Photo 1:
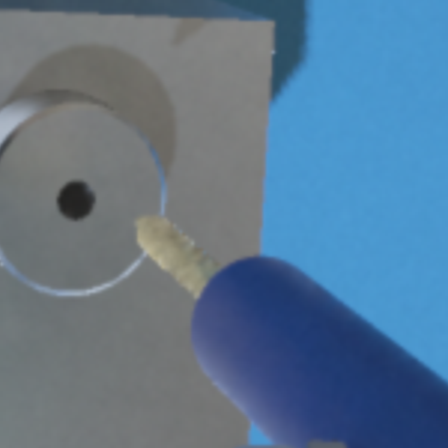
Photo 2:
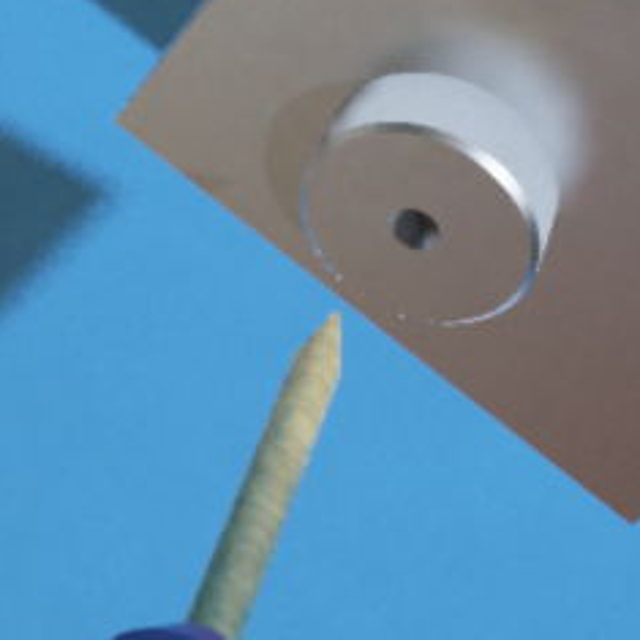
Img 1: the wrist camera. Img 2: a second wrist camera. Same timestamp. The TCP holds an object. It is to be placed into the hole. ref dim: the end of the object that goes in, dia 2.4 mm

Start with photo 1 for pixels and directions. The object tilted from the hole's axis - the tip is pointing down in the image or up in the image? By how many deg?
0 degrees

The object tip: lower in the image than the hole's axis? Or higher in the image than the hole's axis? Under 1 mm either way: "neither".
neither

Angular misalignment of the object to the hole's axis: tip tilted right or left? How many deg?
Right, 3 degrees

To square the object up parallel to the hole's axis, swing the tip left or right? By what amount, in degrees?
Left, 3 degrees

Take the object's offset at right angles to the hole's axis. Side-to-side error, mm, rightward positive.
1.8 mm

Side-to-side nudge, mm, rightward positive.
-1.8 mm

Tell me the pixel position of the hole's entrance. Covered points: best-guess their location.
(76, 200)

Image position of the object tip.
(138, 219)

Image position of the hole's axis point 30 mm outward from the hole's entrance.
(246, 338)

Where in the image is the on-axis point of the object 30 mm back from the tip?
(316, 378)

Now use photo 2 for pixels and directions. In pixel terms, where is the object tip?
(337, 313)

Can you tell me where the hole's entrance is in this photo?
(415, 229)

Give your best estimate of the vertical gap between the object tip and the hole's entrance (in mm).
7.9 mm

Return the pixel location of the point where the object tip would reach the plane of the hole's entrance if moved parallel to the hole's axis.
(382, 216)

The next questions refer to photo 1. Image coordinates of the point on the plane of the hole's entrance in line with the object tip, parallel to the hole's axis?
(100, 190)

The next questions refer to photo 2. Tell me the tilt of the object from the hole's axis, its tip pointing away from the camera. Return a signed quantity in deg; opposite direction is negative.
0
